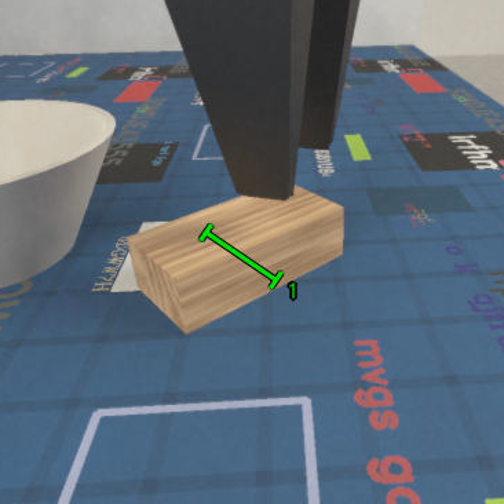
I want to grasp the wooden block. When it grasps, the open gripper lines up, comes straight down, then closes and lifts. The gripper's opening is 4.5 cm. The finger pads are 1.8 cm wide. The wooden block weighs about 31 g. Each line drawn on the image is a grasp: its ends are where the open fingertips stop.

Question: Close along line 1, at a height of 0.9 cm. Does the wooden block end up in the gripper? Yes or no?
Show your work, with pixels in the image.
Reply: Open fingertips: (206, 232) and (276, 280)
Way in: clear.
The fingers overlap it by 1.2 cm from their tips.
Width at the pads: 3.4 cm
Once gripped, the pads press on it head-on.
Weight: about 31 g
Center of mass: (242, 246), 0.3 cm horizontally from the middle of where it's gripped
The pads can hold that.
Answer: Yes
